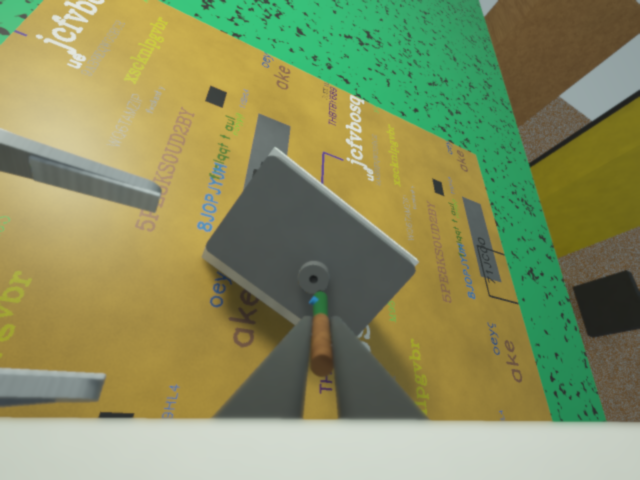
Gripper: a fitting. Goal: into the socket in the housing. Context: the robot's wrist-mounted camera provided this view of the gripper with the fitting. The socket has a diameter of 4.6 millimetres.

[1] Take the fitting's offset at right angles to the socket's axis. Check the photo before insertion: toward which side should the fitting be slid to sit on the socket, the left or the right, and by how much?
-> The left, 4.6 mm
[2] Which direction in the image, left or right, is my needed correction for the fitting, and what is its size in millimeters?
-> Left, 4.6 mm
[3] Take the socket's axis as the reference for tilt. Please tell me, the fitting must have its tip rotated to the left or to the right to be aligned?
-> To the right.
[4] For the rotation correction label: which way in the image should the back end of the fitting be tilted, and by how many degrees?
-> Left, 2°
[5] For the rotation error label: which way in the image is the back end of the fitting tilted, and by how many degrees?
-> Right, 2°
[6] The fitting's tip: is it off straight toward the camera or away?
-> Away, by 9°.
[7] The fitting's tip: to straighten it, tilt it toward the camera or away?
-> Toward, by 9°.
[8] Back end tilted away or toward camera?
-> toward
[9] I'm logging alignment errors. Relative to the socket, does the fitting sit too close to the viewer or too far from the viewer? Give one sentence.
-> It sits too far from the viewer.
